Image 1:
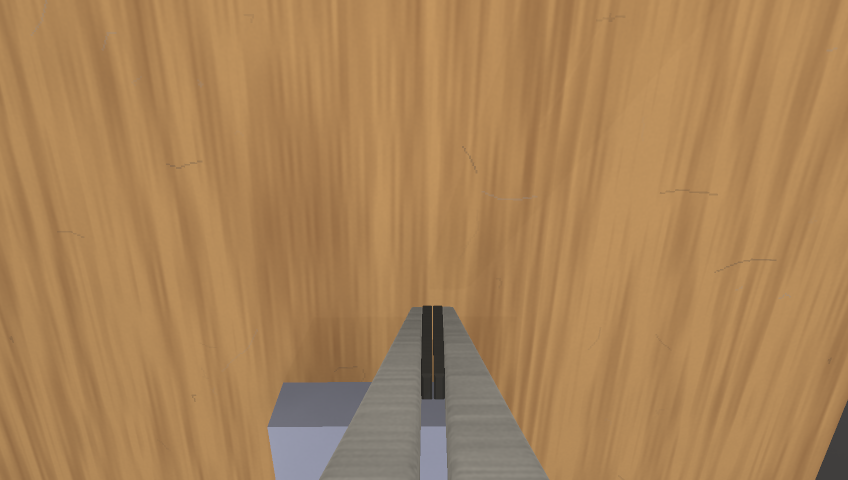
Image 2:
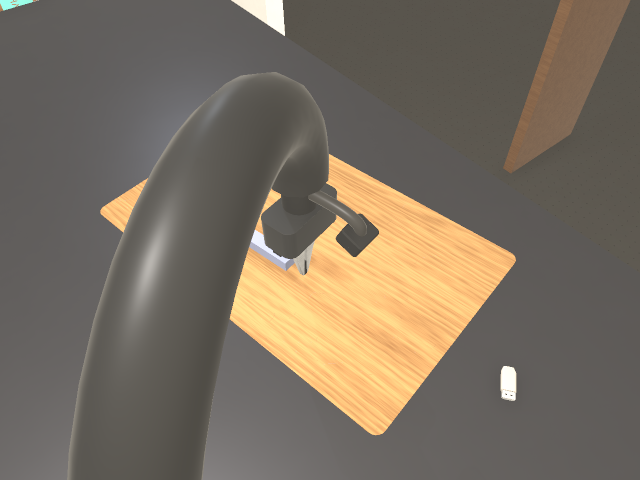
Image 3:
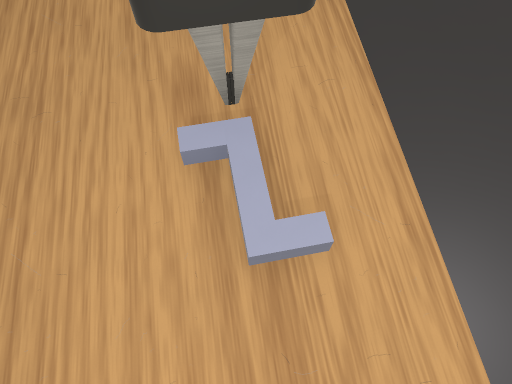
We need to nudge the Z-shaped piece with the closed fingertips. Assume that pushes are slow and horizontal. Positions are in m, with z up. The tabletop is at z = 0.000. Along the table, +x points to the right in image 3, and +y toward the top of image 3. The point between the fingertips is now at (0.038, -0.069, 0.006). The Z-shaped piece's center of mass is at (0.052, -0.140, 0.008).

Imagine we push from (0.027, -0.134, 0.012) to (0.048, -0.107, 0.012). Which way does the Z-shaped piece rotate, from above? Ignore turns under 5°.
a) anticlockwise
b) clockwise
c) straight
b
